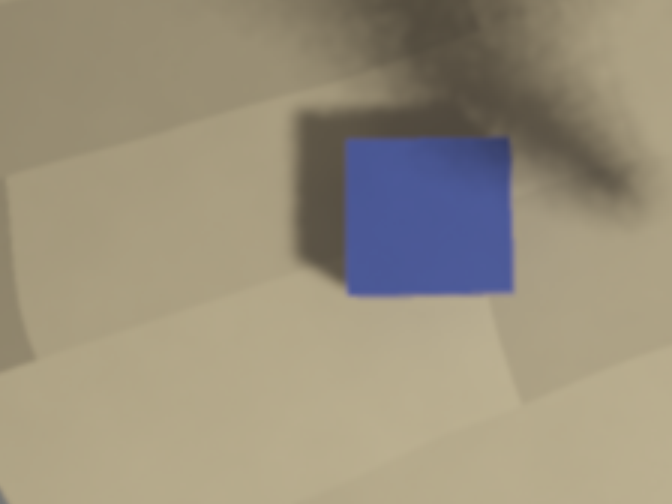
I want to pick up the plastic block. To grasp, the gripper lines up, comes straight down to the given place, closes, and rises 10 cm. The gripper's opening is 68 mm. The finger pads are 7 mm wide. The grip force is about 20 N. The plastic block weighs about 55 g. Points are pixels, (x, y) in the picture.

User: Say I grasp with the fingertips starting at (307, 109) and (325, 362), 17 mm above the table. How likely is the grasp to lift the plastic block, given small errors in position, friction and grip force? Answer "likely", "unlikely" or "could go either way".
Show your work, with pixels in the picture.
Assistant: Way in: clear.
Between the pads: nothing. They close 6 mm to the side of it.
Answer: unlikely
